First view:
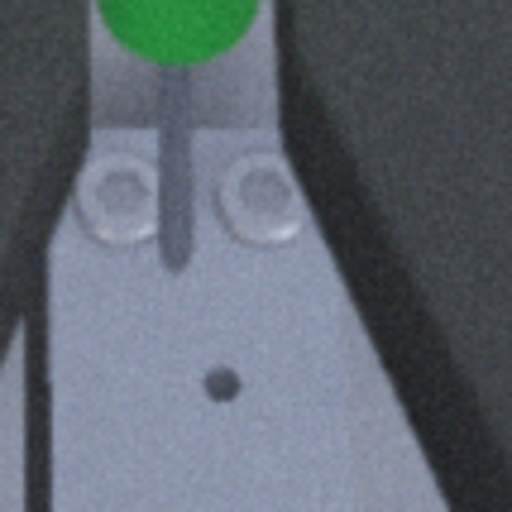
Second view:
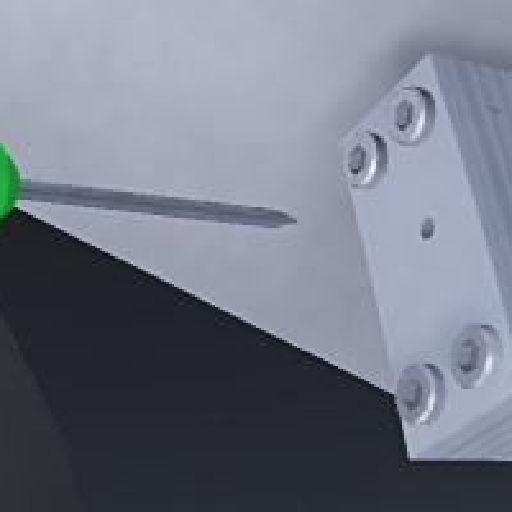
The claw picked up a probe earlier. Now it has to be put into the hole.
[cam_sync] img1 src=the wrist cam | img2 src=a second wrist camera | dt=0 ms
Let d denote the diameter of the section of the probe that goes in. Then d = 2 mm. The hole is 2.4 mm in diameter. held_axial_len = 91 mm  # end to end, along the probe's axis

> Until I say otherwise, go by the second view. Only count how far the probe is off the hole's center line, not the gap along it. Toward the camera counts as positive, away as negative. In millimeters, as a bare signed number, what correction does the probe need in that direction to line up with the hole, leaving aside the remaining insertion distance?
3.4

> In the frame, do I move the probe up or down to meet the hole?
up

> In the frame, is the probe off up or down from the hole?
down

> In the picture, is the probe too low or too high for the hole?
It's too low in the picture.
